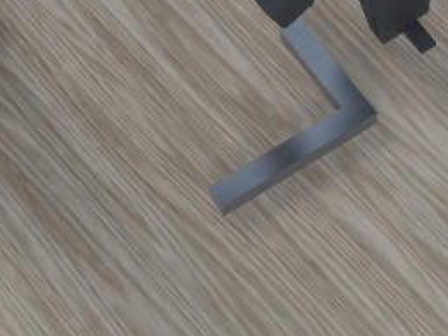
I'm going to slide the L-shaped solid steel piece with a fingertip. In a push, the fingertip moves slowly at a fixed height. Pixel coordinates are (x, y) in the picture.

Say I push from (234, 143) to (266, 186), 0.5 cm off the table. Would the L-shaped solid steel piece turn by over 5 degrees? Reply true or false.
true
